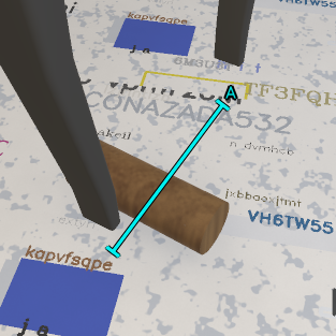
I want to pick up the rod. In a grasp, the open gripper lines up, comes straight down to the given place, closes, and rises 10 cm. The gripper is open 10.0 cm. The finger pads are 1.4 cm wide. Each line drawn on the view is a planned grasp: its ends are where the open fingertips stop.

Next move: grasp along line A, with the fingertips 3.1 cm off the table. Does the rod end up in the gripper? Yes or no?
No
